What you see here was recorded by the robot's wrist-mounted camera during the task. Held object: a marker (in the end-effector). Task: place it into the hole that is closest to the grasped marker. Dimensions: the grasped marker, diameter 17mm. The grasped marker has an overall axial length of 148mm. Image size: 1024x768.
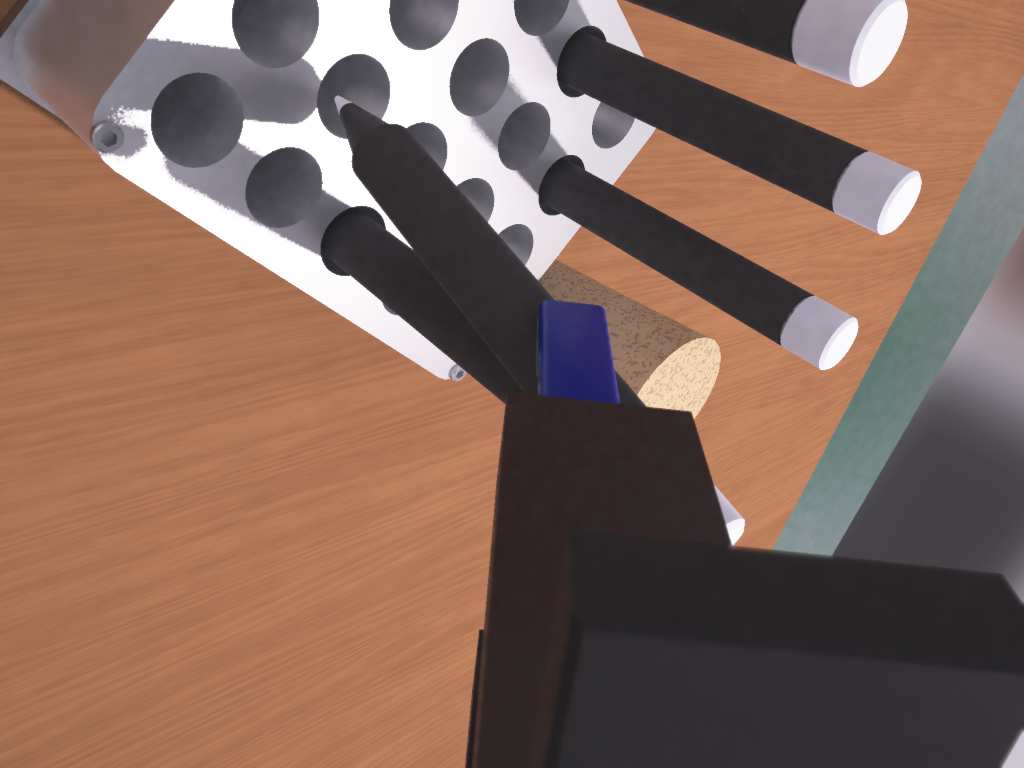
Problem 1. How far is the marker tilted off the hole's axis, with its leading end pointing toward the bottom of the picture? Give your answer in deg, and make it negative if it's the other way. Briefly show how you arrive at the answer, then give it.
Leading end at (337, 98)
50 mm back along its center line: (433, 215)
If it were straight, that would be at (456, 172)
The difference has a component of 49.1 px toward the bottom of the picture
At about 4.43 px/mm, that's 49.1 / 4.43 = 11.1 mm
Its back end leans asin(11.1 / 50) = 13° that way, so its leading end points toward the top of the picture
So: -13

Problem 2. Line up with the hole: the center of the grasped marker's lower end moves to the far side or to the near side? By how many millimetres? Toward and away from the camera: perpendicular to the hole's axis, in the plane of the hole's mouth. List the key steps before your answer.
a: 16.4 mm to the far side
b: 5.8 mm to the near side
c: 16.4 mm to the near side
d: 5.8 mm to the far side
Leading end at (337, 98), hole at (354, 97)
Gap along the axis ≈ 1.6 mm
Pushed straight in, it lands at (334, 96)
Its miss has a component of 18.8 px to the near side
Scale that way ≈ 3.22 px/mm
Offset = 18.8 / 3.22 = 5.8 mm
So: d

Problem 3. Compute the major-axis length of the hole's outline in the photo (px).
88 px

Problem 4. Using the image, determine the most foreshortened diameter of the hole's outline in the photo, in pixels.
71 px

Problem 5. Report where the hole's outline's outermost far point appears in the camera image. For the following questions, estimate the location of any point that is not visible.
(384, 115)

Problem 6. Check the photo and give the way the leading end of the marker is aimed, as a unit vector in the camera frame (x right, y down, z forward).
[-0.54, -0.70, 0.47]

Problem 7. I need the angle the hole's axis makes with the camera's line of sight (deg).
37 degrees

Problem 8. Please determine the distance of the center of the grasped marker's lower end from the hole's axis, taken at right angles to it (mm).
6.4 mm
